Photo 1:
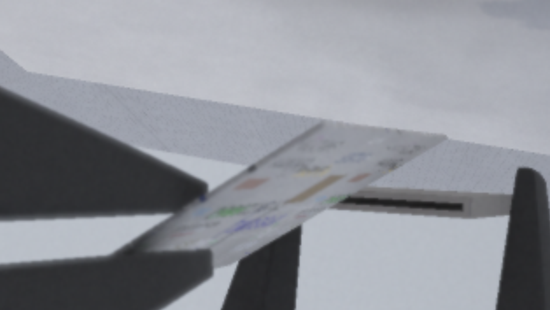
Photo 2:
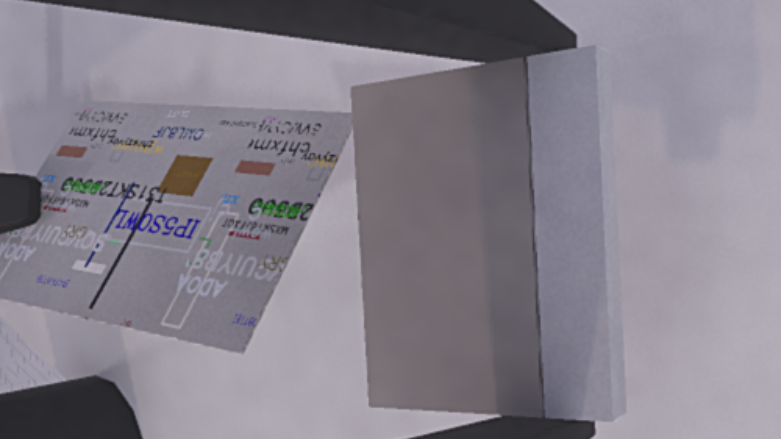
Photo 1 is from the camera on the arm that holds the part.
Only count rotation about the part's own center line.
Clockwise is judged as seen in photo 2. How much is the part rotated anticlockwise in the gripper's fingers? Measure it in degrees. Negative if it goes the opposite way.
-26
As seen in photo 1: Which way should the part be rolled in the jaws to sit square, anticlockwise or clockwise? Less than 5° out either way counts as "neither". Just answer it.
Clockwise
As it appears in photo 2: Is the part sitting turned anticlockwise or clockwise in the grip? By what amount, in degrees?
Clockwise, 26°
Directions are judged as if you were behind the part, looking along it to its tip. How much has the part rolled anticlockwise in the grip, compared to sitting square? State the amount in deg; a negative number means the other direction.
26
